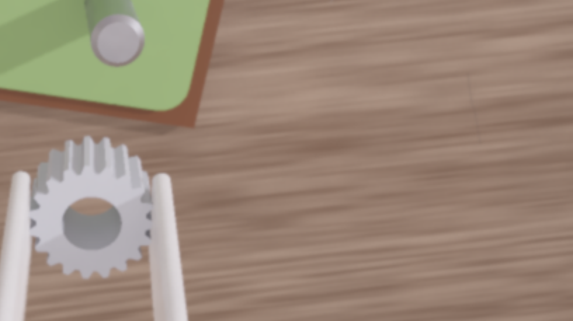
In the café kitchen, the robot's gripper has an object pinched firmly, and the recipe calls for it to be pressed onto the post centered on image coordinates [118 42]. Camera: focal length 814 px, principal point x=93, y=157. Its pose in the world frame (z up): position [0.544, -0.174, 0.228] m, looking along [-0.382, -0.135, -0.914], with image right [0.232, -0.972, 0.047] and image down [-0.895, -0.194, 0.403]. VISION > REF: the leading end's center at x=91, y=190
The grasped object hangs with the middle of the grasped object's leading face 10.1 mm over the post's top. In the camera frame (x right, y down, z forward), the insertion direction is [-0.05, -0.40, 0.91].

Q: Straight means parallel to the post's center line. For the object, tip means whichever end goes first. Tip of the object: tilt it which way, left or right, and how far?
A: 2° to the left
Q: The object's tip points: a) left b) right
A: b
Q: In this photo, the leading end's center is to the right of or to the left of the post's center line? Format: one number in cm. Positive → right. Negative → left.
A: -1.2
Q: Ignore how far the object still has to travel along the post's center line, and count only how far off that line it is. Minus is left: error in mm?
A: -12 mm
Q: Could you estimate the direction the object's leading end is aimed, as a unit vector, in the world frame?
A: [-0.01, -0.04, -1.00]
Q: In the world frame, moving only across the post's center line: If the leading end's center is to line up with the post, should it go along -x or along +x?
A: +x
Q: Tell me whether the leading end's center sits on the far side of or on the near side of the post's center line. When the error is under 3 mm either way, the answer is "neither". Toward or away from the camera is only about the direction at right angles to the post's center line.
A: far side
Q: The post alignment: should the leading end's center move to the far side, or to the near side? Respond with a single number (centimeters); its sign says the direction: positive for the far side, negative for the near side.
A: -3.1
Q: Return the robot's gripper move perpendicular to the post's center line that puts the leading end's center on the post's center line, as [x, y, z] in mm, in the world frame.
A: [32.7, 1.0, 0.0]
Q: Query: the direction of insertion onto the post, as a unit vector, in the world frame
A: [0.00, 0.00, -1.00]
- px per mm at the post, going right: 4.4
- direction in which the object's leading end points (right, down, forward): [-0.01, -0.39, 0.92]
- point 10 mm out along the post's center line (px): x=121, y=55
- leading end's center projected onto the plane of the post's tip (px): x=89, y=171
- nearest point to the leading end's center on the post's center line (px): x=121, y=55
